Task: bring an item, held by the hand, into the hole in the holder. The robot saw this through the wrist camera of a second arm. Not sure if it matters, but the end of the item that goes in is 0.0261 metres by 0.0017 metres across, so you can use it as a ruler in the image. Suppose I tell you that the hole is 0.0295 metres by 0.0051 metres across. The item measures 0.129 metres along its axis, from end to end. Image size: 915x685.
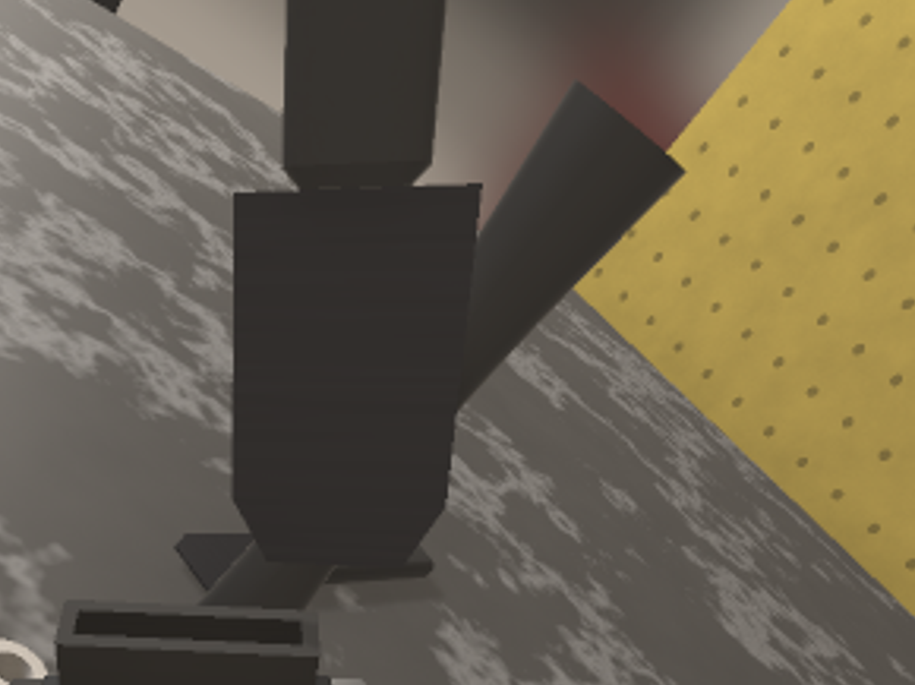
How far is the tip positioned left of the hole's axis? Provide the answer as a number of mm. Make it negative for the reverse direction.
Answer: -17.9
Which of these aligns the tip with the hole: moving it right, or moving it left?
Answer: left
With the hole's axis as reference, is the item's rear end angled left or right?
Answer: left
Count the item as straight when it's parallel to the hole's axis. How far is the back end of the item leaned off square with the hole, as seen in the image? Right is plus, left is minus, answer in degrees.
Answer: -3.4°
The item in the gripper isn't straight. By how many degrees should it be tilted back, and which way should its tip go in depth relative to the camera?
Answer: 17.9°, tip away from the camera
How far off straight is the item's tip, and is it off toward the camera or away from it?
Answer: 17.9°, toward the camera
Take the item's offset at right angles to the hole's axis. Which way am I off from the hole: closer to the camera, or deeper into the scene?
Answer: Deeper into the scene.
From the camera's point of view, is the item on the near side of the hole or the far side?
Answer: The far side.
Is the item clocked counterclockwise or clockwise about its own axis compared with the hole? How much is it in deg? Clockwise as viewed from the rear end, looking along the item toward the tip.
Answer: clockwise, 9.5 deg
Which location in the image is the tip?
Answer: (333, 564)
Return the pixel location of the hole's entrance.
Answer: (188, 627)
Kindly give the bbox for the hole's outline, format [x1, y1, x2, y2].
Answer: [72, 609, 302, 645]
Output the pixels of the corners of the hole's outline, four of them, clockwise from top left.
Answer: (78, 609), (301, 620), (302, 645), (72, 634)
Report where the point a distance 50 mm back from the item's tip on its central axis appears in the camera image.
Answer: (360, 88)
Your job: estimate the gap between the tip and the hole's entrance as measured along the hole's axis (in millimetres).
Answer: 7.2 mm
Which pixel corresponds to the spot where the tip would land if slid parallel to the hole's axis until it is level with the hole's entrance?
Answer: (326, 609)
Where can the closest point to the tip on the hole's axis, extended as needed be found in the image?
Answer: (189, 581)
